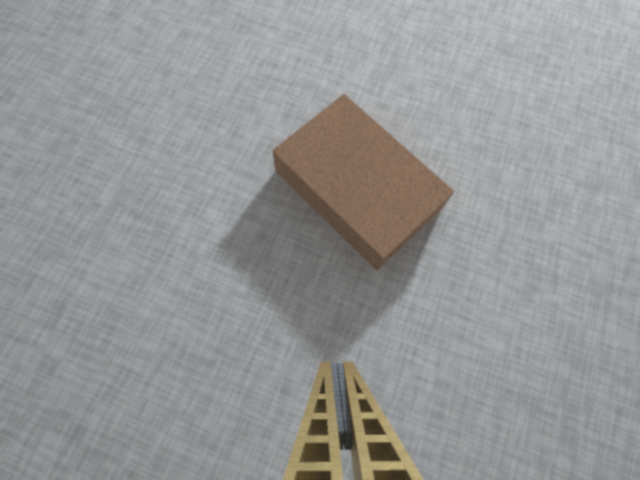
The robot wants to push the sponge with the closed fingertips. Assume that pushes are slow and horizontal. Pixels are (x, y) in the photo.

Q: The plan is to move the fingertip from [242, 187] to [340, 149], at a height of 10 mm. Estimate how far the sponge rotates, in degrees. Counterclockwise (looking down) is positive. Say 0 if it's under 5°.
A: -34
